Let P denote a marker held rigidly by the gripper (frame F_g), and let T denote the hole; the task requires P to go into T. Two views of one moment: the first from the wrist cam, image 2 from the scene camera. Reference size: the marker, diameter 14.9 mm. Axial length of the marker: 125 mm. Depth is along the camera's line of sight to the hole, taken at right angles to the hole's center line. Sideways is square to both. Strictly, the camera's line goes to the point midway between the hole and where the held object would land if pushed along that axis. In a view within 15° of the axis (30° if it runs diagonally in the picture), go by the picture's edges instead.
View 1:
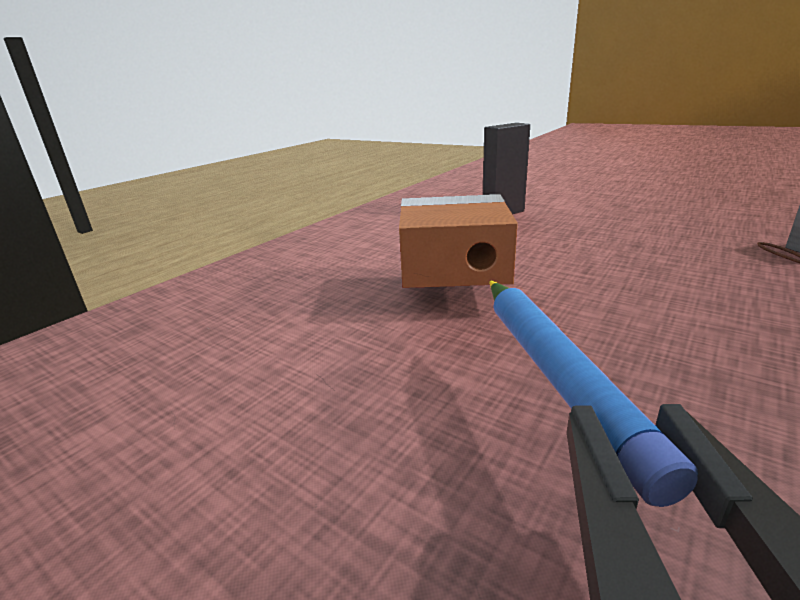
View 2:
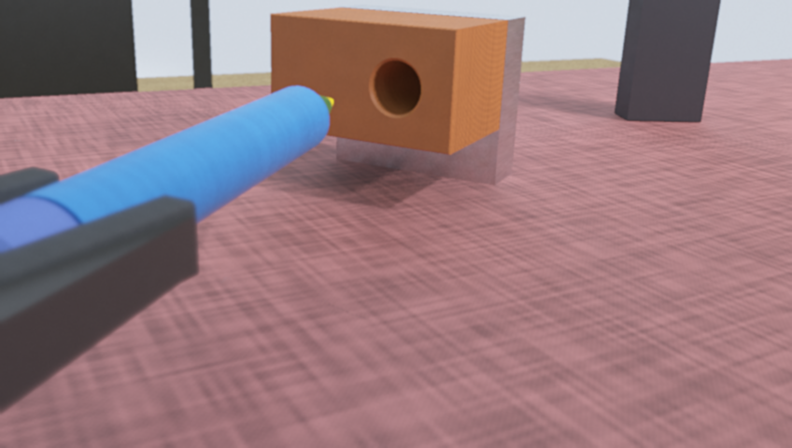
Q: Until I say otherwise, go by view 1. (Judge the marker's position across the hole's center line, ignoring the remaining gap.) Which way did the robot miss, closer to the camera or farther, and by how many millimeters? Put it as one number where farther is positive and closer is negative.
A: -1.4 mm
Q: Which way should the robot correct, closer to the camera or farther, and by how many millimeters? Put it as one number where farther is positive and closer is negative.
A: +1.4 mm
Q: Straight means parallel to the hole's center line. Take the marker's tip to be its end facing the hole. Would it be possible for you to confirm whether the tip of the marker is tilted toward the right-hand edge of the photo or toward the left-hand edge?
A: It is tilted toward the left-hand edge.
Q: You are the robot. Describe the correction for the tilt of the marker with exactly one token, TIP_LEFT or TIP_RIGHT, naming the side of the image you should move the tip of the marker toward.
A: TIP_RIGHT
